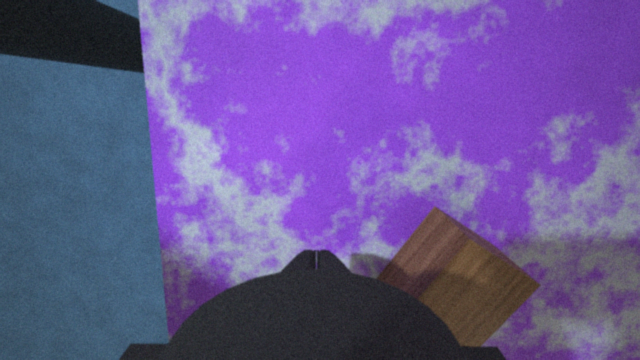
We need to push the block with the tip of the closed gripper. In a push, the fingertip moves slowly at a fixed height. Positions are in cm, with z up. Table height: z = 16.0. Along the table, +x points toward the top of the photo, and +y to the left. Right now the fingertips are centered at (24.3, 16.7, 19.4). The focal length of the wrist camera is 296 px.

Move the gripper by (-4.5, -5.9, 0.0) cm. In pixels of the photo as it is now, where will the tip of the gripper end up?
(434, 341)

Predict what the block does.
It slides, and turns counterclockwise by about 45° (seen from above).
